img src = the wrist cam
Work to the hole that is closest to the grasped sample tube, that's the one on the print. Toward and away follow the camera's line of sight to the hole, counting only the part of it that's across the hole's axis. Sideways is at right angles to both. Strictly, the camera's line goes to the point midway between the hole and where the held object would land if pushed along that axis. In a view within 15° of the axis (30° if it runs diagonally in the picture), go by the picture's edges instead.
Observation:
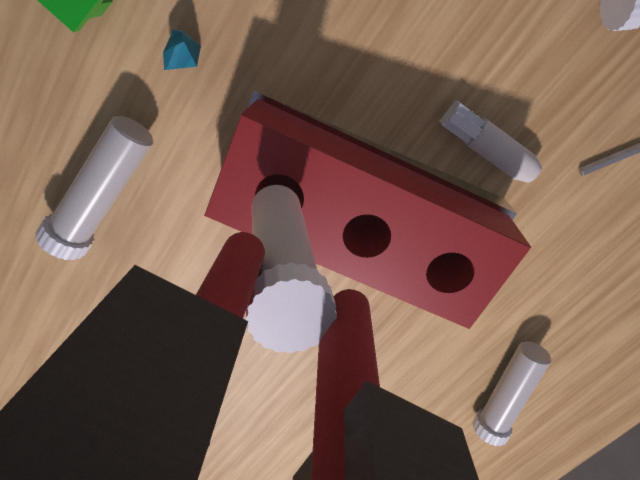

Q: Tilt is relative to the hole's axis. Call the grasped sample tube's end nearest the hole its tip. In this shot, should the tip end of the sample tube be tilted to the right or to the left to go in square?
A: It should be tilted to the right.

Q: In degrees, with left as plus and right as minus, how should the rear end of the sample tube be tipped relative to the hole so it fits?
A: +12°

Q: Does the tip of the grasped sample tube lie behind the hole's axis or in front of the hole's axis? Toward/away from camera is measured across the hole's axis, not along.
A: in front

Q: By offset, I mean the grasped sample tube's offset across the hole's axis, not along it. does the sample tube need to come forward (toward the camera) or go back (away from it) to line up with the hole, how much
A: back, 0.8 mm
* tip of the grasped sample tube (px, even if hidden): [275, 206]
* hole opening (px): [279, 197]
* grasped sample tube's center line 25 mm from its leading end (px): [280, 237]
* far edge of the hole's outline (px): [270, 218]
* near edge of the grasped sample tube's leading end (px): [283, 187]
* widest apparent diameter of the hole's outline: 50 px
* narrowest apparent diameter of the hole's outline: 45 px
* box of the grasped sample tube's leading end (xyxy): [253, 186, 297, 226]
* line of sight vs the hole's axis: 24°
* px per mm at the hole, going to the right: 2.5
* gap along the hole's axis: 10.8 mm
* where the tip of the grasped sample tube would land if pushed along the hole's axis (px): [280, 196]
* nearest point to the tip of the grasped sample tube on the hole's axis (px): [275, 208]
